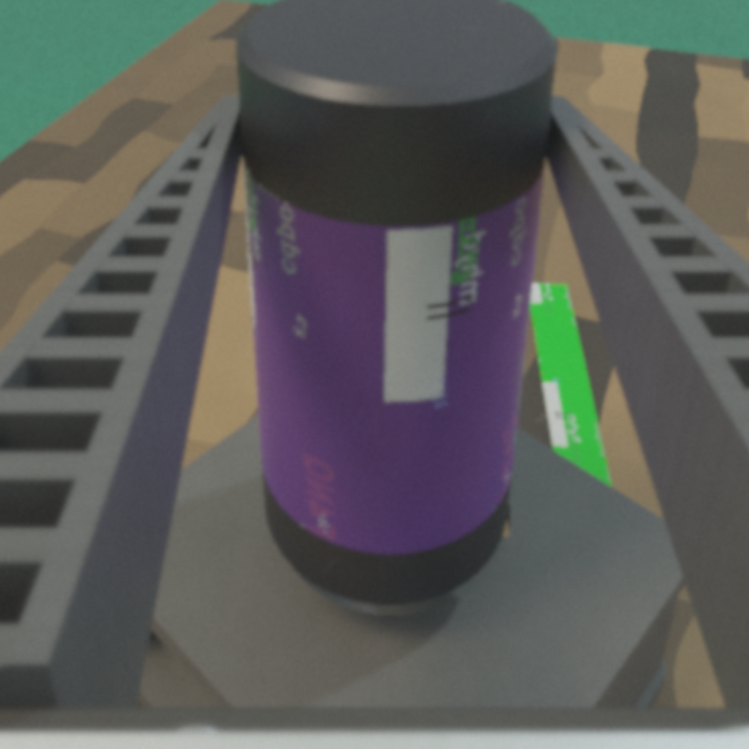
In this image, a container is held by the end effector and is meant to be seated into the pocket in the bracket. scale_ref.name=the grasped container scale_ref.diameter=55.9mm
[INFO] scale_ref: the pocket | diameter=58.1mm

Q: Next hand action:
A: Move the container 1 mm right and 8 mm away from the camera. Then slide it straight in.
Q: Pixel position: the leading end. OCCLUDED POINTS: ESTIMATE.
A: (385, 499)
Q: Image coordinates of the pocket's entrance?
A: (391, 503)
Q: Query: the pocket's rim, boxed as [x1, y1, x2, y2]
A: [273, 414, 510, 615]
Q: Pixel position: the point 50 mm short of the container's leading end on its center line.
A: (389, 328)
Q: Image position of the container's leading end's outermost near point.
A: (384, 602)
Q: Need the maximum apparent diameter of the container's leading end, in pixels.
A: 224 px
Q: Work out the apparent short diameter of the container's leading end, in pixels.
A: 185 px
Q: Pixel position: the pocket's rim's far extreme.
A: (391, 414)
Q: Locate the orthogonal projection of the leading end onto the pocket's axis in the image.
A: (391, 470)
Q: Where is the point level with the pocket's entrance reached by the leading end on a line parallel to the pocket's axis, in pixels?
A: (385, 532)
